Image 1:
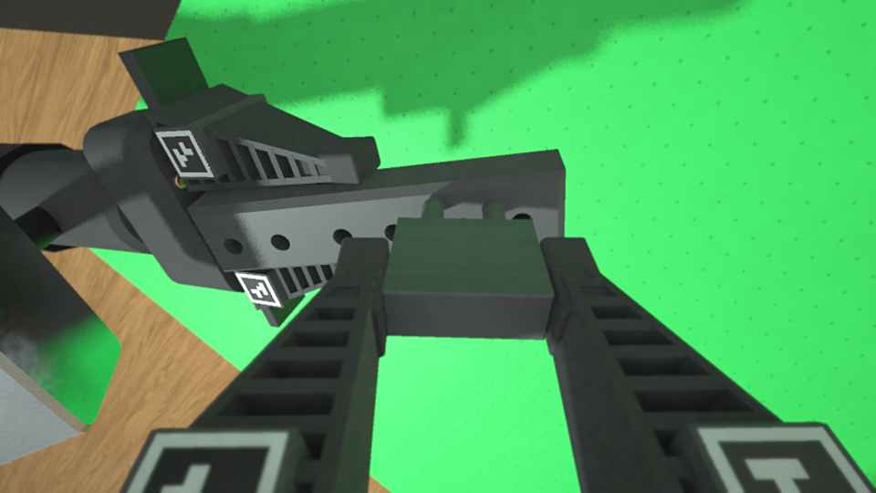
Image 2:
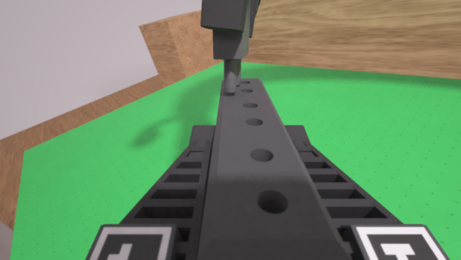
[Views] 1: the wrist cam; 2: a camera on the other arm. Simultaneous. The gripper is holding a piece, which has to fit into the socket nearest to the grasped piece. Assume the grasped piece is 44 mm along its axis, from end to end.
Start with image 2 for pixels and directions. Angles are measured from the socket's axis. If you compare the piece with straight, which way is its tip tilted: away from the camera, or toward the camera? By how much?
Toward the camera, 4 degrees
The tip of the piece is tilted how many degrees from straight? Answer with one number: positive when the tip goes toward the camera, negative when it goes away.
+4°
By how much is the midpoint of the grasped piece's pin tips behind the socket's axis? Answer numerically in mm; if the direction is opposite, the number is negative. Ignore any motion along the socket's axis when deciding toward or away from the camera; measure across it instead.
-8.2
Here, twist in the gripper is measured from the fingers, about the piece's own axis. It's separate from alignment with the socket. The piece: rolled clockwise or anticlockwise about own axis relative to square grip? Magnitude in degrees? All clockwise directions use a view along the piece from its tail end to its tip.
0°
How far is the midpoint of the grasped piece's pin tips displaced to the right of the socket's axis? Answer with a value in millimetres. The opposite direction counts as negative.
-7.1
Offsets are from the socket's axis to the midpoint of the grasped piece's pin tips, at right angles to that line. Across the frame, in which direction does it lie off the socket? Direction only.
left
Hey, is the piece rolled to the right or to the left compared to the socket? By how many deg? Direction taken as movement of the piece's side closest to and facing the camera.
9° left
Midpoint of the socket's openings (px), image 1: (492, 225)
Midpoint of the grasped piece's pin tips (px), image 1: (462, 207)
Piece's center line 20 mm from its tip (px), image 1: (464, 248)
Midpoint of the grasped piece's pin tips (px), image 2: (232, 88)
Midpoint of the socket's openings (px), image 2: (245, 86)
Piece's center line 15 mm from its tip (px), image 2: (233, 58)
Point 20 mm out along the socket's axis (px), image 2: (247, 48)
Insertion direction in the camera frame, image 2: [0.00, 0.89, 0.46]
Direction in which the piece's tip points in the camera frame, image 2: [-0.01, 0.91, 0.41]
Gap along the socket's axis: 1.1 mm
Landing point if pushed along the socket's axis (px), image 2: (232, 90)
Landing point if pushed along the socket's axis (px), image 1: (463, 205)
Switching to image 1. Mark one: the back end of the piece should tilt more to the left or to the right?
left
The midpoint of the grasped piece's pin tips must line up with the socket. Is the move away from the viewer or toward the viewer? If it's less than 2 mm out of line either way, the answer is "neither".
Away
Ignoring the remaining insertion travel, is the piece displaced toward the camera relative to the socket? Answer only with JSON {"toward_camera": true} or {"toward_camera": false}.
{"toward_camera": true}
